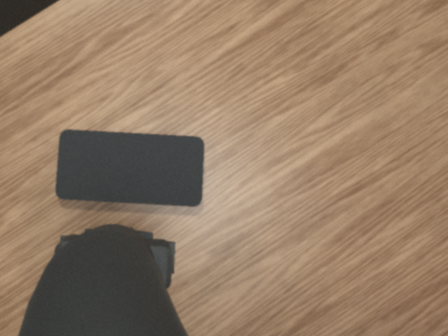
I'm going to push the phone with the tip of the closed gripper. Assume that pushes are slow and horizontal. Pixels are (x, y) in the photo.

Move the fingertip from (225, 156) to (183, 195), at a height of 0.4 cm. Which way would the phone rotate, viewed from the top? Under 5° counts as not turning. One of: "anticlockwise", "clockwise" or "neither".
clockwise
